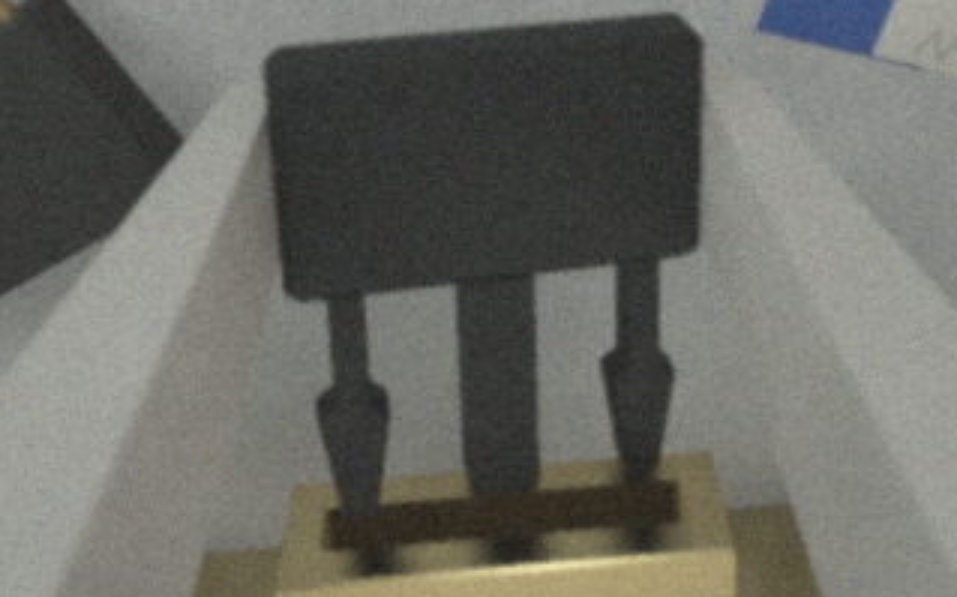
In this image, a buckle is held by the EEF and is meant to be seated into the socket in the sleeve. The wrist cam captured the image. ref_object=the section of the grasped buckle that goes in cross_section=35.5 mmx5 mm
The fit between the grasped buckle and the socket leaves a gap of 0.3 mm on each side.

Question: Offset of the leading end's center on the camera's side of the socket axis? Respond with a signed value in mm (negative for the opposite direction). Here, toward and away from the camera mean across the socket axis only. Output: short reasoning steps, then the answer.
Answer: Leading end at (501, 479), socket at (503, 515)
Gap along the axis ≈ 1.4 mm
Pushed straight in, it lands at (502, 489)
Its miss has a component of 25.7 px away from the camera
Scale that way ≈ 7.84 px/mm
Offset = 25.7 / 7.84 = 3.3 mm
Final answer: -3.3
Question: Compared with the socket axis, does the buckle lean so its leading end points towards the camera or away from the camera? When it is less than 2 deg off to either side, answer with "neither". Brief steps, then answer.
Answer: If it were straight, the buckle would be seen about 44° from end-on
It's seen about 51° from end-on
Its tail end leans 51 - 44 = 7° away from the camera, so its leading end points towards the camera
Final answer: Towards
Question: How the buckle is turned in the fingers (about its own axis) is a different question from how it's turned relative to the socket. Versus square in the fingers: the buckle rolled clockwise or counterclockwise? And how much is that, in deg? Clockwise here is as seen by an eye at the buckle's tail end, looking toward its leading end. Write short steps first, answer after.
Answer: Across its leading end, its midline runs from (342, 502) to (653, 456)
Square in the fingers, that would run from (342, 486) to (658, 471)
So it's rolled about 8° counterclockwise
Final answer: Counterclockwise, 8 deg
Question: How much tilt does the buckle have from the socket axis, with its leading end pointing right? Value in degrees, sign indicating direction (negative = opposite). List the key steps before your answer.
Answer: Leading end at (501, 479)
30 mm back along its center line: (491, 213)
If it were straight, that would be at (477, 234)
The difference has a component of 16.6 px right
At about 10.79 px/mm, that's 16.6 / 10.79 = 1.5 mm
Its tail end leans asin(1.5 / 30) = 3° that way, so its leading end points left
Final answer: -3
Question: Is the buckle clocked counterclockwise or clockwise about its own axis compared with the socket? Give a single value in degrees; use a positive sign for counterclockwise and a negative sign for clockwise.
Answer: 8
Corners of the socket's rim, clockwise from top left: (324, 508), (679, 478), (688, 522), (319, 553)
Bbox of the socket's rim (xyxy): [319, 478, 688, 553]
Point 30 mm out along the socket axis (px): (479, 268)
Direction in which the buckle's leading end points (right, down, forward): [0.02, 0.95, 0.30]
